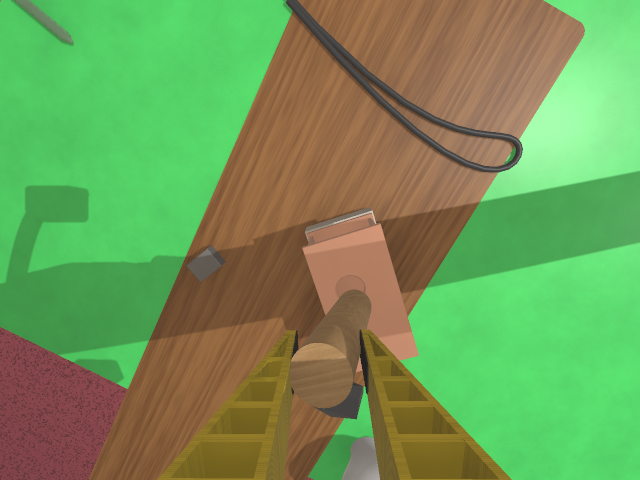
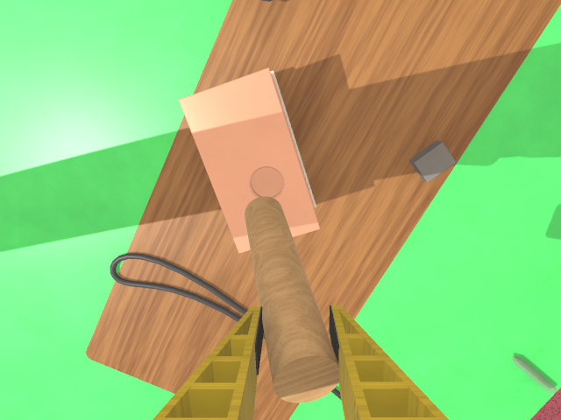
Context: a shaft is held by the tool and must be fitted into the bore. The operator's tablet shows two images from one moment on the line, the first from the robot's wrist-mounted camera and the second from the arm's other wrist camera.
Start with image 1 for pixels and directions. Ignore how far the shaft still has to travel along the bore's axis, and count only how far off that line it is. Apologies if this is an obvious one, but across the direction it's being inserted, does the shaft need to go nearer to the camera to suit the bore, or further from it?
further

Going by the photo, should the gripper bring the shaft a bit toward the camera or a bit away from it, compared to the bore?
A bit away from the camera, 7 mm.

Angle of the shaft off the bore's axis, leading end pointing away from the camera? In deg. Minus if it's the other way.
13

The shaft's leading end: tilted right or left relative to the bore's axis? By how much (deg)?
8° right

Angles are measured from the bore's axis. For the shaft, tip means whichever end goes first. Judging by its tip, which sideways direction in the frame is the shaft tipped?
Right

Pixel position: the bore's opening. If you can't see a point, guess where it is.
(350, 289)

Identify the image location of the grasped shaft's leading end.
(354, 306)

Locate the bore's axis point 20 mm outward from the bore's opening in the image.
(352, 299)

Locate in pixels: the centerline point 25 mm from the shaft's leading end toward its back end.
(350, 315)

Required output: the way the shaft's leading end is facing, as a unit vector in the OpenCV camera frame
[0.22, -0.02, 0.98]

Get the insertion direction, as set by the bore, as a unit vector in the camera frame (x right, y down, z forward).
[0.04, -0.22, 0.97]

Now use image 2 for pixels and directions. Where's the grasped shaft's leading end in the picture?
(263, 213)

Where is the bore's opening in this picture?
(266, 183)

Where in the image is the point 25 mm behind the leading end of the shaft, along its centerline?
(269, 236)

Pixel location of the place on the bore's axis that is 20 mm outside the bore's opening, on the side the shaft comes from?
(265, 190)

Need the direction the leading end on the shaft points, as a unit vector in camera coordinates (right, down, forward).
[-0.16, -0.47, 0.87]

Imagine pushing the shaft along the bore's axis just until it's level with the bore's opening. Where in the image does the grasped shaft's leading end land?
(267, 193)

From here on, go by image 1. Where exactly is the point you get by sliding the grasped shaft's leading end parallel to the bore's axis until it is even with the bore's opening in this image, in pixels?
(350, 281)
